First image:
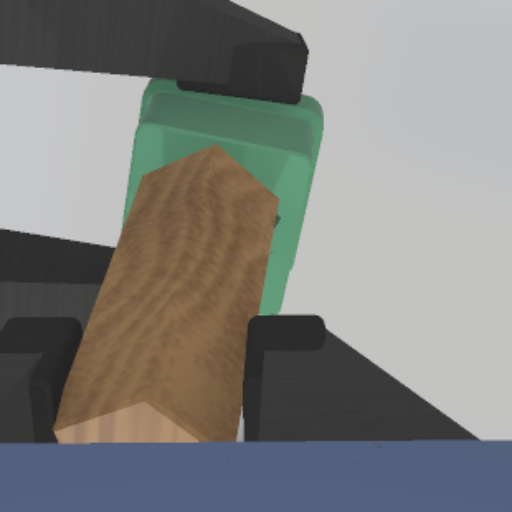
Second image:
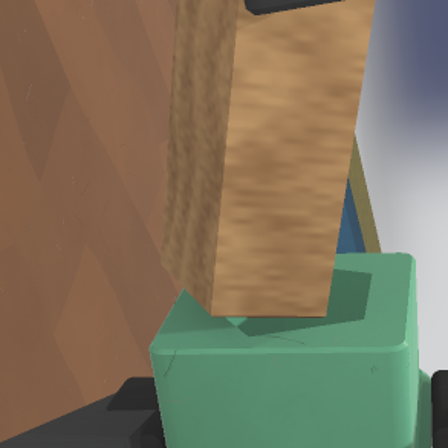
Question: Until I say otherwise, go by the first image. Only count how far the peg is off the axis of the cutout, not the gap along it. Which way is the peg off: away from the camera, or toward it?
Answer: toward
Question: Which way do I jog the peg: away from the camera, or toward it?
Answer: away
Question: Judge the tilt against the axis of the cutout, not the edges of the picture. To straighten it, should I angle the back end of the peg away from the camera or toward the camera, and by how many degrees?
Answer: Toward the camera, 12 degrees
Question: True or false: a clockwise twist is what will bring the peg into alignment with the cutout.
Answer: True
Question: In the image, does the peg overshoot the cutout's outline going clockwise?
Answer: No.
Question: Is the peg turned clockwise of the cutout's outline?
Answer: No.
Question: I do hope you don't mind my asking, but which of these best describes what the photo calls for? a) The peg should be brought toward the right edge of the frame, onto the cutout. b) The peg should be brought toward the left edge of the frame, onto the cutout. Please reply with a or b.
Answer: a
